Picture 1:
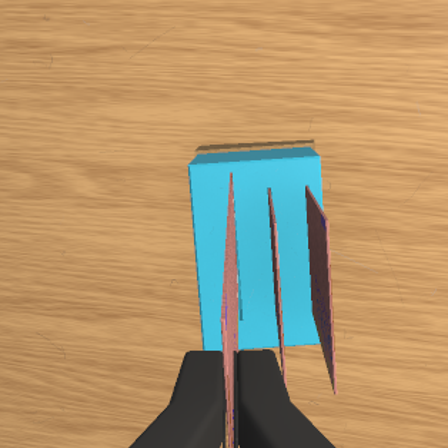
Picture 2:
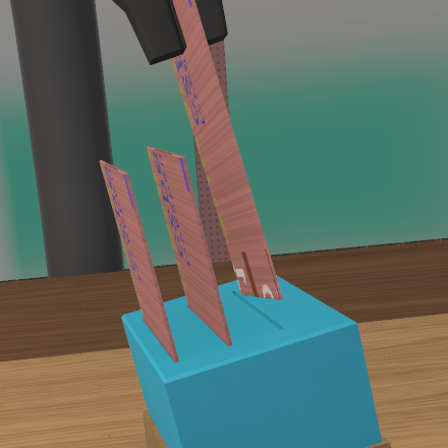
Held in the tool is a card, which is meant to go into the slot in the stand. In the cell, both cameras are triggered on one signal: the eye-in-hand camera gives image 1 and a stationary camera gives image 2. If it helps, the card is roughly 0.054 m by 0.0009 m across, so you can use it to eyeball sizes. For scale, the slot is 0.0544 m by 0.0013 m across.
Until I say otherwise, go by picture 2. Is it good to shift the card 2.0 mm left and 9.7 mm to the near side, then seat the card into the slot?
Not yet. That move goes the wrong way. Tilt the card's rear end 3° right and 10° to the near side, pivoting on its leading end. Shift the card 2.0 mm left and 9.7 mm to the far side. Then slide it straight in.
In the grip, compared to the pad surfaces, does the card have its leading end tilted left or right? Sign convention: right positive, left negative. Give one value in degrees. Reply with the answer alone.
-1
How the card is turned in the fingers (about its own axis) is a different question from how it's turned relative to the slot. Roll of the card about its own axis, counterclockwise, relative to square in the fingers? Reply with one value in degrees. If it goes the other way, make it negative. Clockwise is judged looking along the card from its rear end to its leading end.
4
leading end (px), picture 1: (234, 236)
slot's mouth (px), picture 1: (236, 256)
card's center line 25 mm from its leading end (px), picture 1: (233, 271)
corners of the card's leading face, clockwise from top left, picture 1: (230, 175), (232, 175), (238, 293), (236, 293)
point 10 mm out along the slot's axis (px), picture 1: (235, 265)
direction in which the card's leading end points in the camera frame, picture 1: [-0.04, -0.29, 0.96]
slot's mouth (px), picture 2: (256, 308)
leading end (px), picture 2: (260, 297)
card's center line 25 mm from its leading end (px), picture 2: (235, 212)
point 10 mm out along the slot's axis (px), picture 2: (248, 276)
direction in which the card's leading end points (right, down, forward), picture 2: [0.30, 0.95, 0.12]
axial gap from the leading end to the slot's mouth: 5.6 mm
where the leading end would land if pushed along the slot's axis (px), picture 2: (264, 315)
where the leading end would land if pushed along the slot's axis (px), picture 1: (235, 232)
